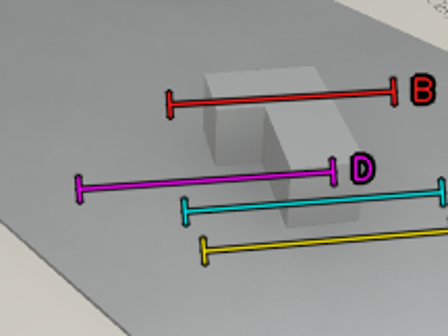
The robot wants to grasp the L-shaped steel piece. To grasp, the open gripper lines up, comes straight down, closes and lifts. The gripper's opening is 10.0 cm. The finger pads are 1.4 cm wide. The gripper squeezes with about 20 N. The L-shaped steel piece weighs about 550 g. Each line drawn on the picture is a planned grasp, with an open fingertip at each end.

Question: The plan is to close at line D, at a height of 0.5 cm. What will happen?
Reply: A finger hits the L-shaped steel piece on the way in.
